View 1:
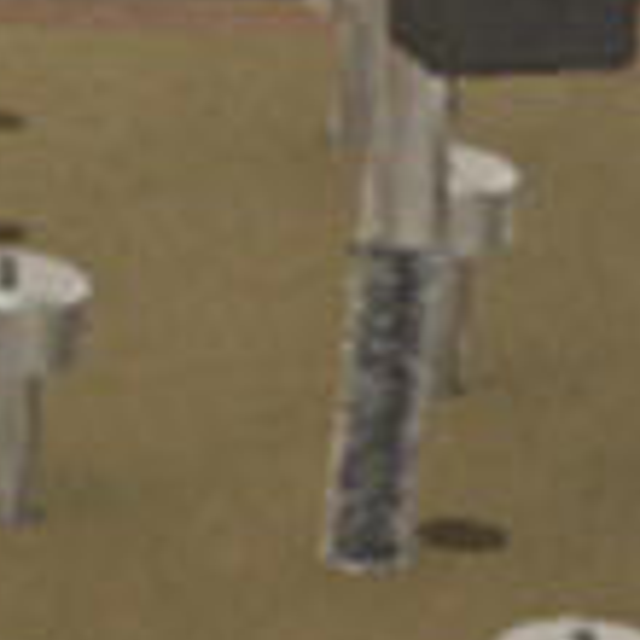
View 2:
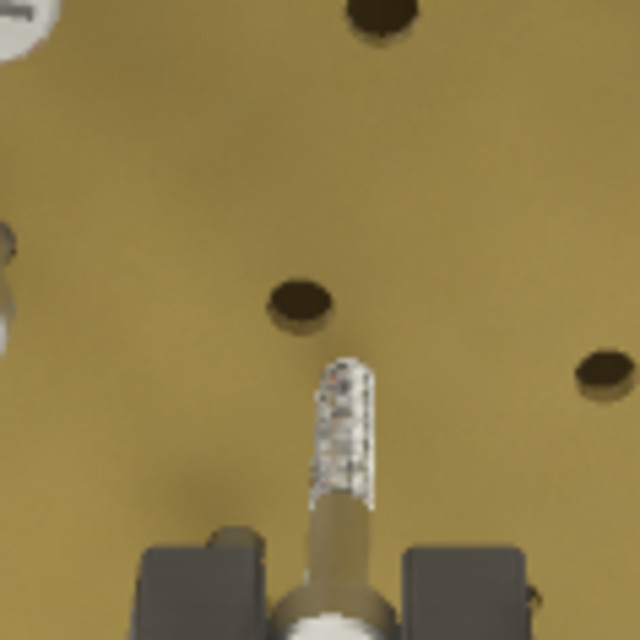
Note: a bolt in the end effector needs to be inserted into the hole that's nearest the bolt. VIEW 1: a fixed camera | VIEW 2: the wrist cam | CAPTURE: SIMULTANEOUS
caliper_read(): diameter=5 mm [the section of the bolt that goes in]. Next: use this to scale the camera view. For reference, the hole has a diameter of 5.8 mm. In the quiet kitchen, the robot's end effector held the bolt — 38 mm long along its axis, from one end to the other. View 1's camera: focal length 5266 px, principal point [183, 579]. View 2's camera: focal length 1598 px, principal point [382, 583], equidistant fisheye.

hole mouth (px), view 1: [461, 535]
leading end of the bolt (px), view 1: [362, 560]
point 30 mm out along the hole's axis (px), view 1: [507, 45]
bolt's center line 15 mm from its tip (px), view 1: [391, 314]
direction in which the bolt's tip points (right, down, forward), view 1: [-0.10, 0.94, 0.34]
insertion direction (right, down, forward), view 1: [-0.07, 0.93, 0.36]
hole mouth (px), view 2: [300, 307]
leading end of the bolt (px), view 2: [347, 381]
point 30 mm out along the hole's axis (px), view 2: [282, 527]
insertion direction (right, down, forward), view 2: [0.00, -0.66, 0.75]
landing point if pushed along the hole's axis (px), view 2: [347, 380]
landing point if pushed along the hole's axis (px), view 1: [362, 564]

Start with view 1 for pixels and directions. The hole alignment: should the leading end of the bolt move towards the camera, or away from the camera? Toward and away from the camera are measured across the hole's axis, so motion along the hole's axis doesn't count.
away

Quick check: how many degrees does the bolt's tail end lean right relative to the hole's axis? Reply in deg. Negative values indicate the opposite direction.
1.6

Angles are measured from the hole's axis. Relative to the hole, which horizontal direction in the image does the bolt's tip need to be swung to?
Right

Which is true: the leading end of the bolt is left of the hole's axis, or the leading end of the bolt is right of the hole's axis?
left

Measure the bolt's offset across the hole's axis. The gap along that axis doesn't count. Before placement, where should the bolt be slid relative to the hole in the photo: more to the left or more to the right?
It should be slid more to the right.
